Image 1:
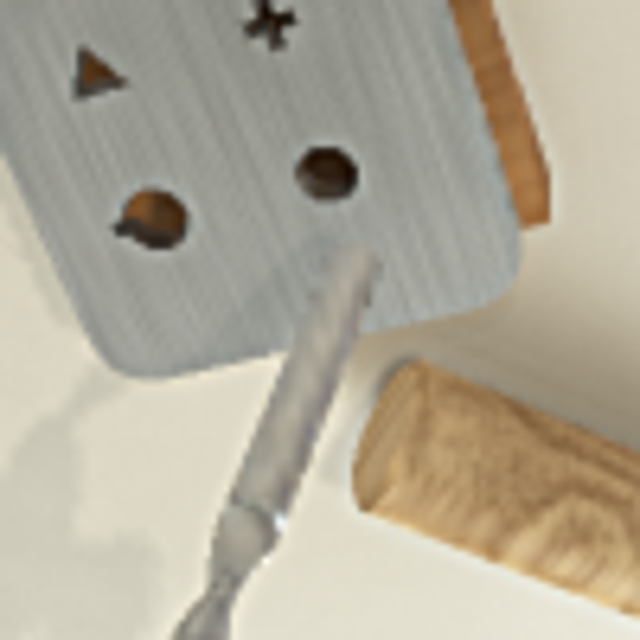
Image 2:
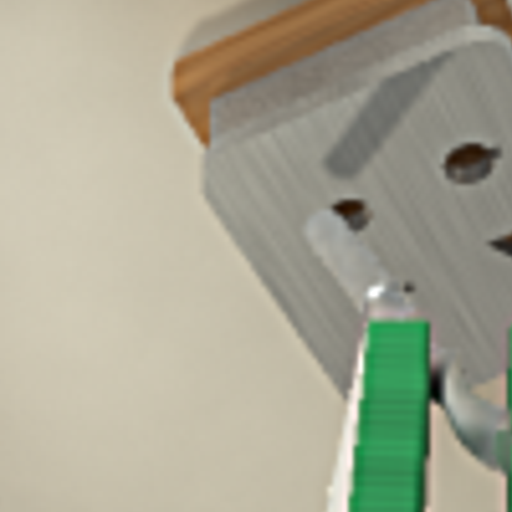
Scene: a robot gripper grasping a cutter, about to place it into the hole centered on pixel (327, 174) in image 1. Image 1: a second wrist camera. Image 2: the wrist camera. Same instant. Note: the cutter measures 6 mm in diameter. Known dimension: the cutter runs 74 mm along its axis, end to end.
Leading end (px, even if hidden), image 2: (323, 228)
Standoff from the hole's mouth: 9 mm
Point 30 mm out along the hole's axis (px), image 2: (372, 350)
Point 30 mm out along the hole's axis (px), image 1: (291, 318)
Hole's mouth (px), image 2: (348, 216)
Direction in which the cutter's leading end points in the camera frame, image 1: [0.36, -0.72, 0.59]
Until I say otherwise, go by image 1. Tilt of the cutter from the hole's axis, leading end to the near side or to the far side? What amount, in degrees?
Near side, 21°
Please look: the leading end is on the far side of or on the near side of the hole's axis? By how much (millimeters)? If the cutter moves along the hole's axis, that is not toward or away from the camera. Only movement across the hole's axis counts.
Far side, 4 mm
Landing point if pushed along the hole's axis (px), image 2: (318, 193)
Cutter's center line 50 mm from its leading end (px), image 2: (429, 358)
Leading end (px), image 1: (356, 258)
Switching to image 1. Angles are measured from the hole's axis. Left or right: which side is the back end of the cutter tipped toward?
Left
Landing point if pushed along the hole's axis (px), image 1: (364, 219)
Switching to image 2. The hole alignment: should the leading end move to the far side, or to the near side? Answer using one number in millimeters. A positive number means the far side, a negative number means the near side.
5
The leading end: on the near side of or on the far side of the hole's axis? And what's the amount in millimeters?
Near side, 5 mm
